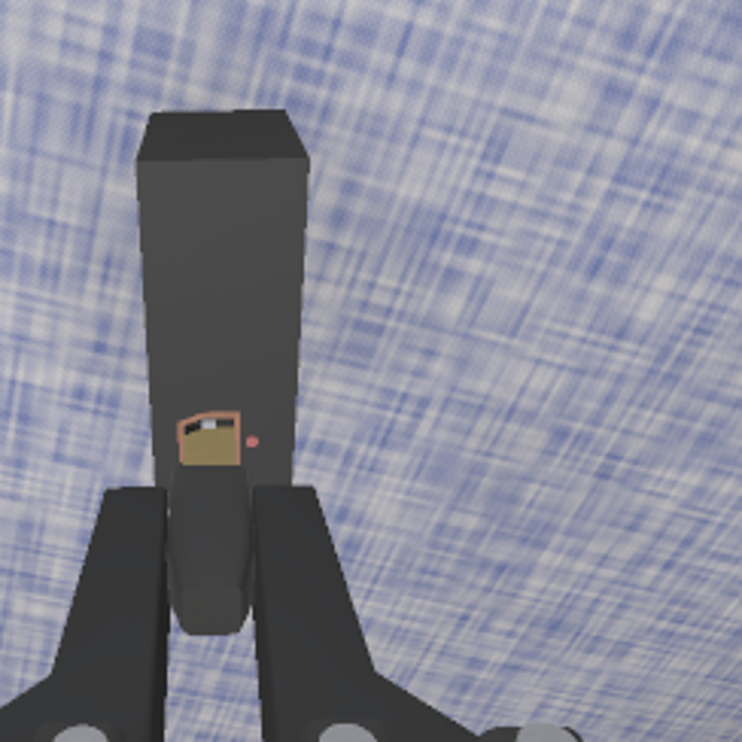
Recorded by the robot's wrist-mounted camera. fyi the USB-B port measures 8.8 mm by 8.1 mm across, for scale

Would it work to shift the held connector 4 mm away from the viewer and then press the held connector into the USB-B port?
Yes. It's already straight, so go ahead.
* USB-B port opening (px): [209, 441]
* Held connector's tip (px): [209, 450]
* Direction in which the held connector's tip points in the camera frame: [0.01, -0.55, 0.84]
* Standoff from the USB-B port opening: 9 mm
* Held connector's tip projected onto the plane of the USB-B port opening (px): [208, 419]
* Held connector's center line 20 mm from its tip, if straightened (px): [210, 533]
